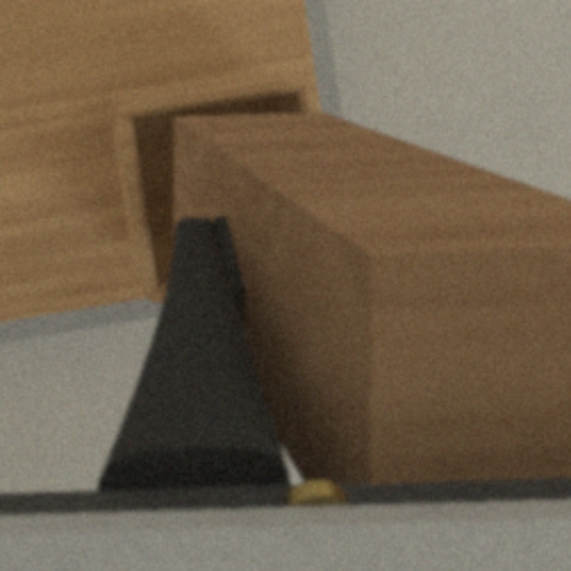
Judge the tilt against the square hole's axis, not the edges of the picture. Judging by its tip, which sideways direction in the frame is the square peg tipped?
Left
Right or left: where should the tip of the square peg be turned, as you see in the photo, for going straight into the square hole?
right
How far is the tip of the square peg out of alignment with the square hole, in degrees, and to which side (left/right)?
4 degrees, left
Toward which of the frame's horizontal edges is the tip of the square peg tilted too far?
Toward the top edge
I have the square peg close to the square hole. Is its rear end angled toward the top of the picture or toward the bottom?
Bottom
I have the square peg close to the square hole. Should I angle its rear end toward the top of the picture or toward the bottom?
Top
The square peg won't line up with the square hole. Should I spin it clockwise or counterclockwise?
Spin it 8° counterclockwise.
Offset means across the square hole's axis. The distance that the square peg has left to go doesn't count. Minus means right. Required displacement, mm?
3 mm
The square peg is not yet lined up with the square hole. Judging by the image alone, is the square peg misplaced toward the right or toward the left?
Toward the right
